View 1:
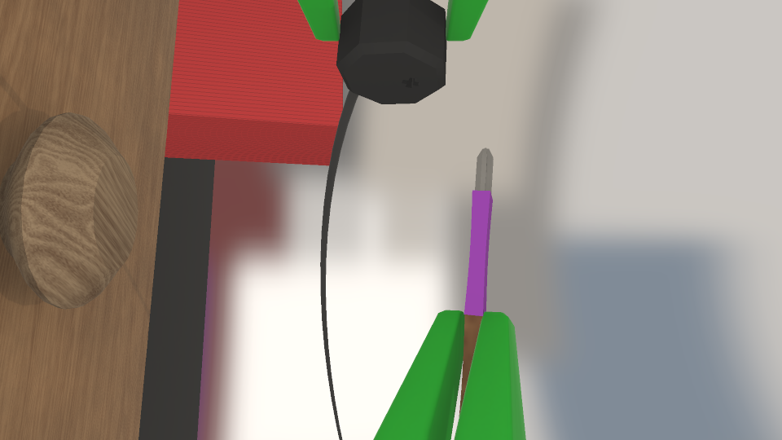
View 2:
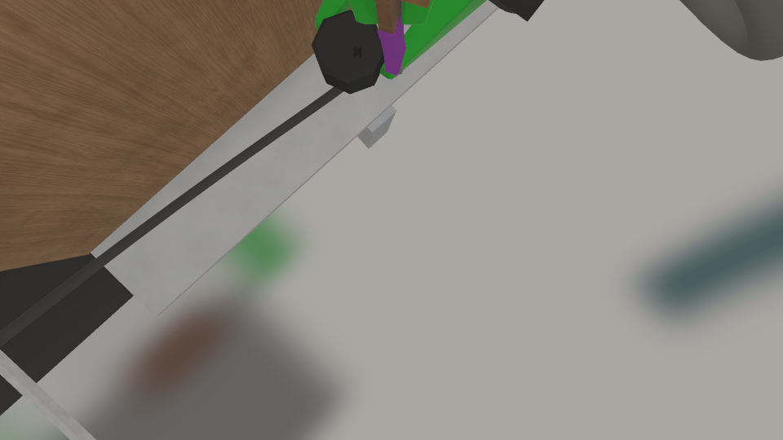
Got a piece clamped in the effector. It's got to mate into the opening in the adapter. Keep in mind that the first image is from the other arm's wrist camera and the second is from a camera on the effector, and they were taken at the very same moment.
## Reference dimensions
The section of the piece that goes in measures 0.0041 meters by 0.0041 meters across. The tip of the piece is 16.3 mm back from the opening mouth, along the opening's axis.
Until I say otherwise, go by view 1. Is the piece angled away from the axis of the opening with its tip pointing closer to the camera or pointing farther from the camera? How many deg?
Closer, 3°

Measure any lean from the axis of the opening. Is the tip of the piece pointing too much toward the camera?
Yes

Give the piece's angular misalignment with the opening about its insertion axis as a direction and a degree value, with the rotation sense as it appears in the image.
anticlockwise 30 deg

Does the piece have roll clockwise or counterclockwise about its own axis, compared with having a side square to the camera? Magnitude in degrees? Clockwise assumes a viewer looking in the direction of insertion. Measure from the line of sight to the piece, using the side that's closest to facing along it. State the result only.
Counterclockwise, 6°

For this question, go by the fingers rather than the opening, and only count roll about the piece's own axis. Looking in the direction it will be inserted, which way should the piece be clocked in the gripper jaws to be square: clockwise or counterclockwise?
Counterclockwise

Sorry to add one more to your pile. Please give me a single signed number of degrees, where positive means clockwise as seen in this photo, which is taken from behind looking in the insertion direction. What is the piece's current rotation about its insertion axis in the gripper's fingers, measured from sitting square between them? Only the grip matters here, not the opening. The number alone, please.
17

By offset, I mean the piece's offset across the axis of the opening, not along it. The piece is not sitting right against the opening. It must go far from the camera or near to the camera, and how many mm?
Near to the camera, by 5.6 mm.
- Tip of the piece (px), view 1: [485, 149]
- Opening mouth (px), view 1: [410, 82]
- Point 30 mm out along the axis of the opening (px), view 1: [404, 190]
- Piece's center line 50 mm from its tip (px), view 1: [473, 343]
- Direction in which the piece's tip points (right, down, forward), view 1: [0.10, -0.98, 0.18]
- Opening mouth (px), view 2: [357, 51]
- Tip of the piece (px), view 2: [397, 73]
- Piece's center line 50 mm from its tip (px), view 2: [389, 3]
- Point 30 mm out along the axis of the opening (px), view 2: [351, 14]
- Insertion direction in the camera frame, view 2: [-0.01, 0.01, 1.00]
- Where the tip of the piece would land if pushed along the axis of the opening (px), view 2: [396, 87]
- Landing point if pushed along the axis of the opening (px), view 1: [486, 93]
